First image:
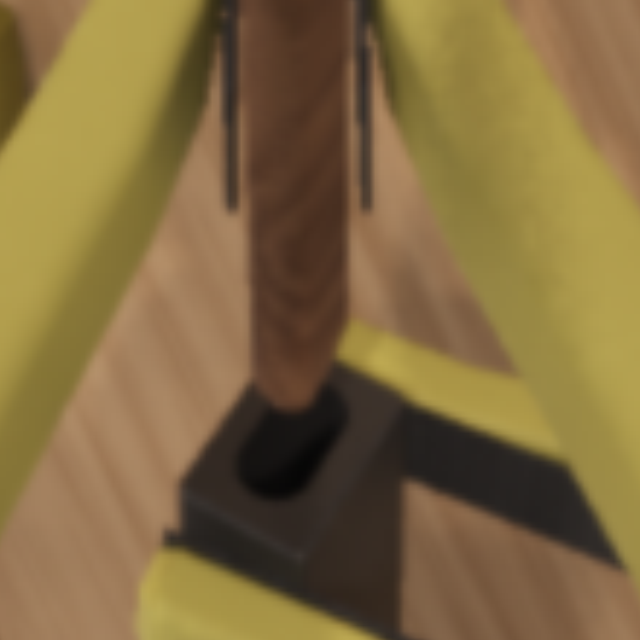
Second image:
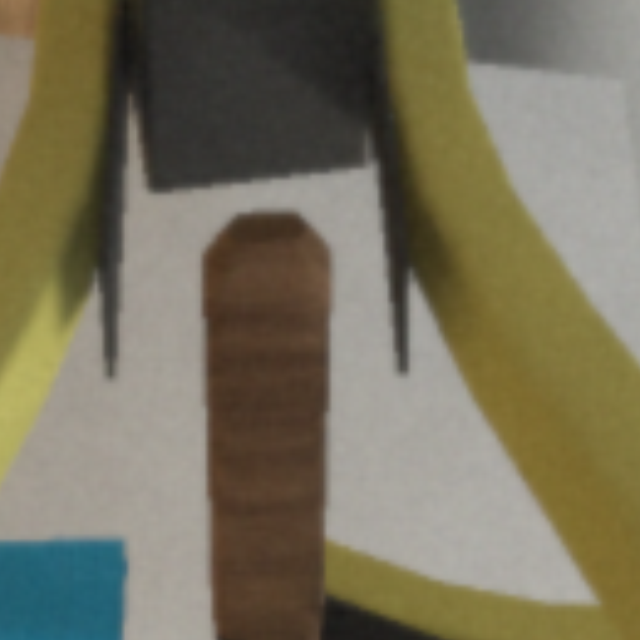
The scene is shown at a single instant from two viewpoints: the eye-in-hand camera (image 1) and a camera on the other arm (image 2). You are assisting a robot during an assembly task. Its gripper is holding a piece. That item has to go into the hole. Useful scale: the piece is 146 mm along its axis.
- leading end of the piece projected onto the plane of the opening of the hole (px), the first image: (303, 459)

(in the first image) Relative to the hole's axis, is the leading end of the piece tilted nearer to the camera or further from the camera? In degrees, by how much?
0 deg
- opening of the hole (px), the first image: (292, 439)
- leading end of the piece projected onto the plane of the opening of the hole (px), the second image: (267, 139)

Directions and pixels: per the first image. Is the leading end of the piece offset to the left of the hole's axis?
no
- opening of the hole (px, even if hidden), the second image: (249, 125)
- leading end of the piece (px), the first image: (301, 377)
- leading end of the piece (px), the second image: (267, 226)

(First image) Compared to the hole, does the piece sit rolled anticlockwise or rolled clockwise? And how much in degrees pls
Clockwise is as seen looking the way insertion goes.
4 deg anticlockwise
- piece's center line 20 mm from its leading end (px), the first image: (298, 204)
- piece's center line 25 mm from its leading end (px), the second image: (267, 416)
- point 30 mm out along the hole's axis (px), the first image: (287, 187)
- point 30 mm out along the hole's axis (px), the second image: (250, 364)

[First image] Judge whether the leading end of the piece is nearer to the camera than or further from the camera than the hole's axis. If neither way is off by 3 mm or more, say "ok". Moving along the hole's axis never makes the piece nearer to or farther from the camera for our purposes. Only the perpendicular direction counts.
ok

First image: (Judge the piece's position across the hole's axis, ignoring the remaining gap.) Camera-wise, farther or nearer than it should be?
Nearer
